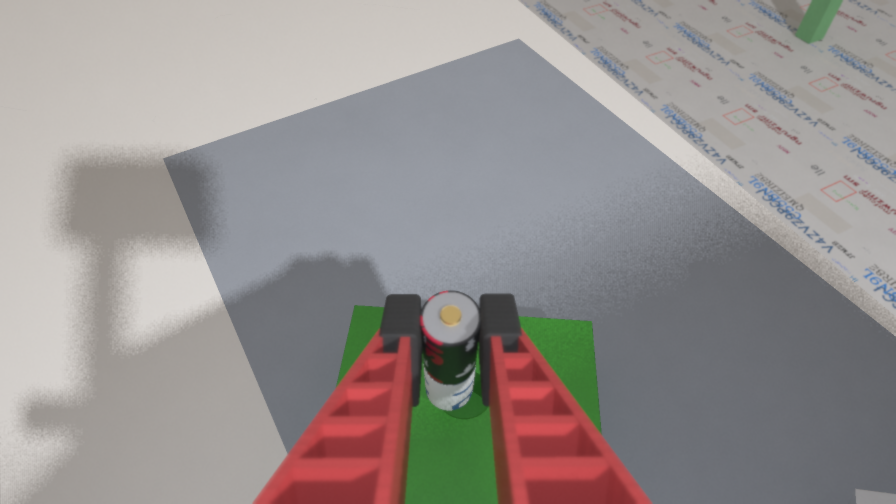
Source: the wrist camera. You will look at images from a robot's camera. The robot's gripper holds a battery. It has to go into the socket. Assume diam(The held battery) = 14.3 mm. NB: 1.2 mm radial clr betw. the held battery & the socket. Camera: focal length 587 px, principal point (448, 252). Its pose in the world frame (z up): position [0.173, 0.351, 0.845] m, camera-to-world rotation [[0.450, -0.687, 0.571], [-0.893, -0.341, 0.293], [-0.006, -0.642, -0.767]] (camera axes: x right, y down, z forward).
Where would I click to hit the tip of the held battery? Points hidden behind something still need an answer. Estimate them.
(449, 387)
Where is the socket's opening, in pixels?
(463, 392)
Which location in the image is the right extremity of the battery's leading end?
(472, 387)
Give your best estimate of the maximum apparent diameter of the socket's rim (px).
53
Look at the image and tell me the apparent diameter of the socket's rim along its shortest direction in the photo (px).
49
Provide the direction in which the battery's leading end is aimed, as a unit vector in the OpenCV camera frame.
[-0.01, 0.52, 0.85]
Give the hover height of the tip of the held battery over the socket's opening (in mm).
7
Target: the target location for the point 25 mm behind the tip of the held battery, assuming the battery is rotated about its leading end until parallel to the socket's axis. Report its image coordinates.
(448, 344)
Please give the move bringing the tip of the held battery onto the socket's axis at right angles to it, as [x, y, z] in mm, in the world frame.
[3.9, -3.2, 0.0]
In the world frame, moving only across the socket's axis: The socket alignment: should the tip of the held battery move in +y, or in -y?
-y
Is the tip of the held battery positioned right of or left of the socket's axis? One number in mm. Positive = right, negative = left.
-5
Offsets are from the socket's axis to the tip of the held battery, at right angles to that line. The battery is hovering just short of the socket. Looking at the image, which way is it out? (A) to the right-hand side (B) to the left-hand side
B
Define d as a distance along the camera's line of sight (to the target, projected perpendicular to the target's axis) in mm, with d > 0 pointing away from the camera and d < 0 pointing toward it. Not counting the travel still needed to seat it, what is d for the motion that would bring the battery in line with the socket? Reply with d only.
2
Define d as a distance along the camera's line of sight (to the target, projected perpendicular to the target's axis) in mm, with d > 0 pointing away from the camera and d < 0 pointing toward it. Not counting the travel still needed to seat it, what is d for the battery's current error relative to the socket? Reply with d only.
-2
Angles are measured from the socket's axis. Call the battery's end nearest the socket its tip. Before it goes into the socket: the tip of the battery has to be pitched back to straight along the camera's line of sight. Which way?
Toward the lens
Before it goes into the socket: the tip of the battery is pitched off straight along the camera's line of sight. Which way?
Away from the lens
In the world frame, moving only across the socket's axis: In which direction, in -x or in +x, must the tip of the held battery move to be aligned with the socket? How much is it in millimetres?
4 mm +x
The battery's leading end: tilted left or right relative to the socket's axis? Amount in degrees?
1° left
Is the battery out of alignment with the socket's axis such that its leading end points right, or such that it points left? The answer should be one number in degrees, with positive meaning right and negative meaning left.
-1
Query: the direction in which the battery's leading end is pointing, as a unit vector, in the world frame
[0.13, 0.08, -0.99]
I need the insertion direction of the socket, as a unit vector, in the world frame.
[0.00, 0.00, -1.00]
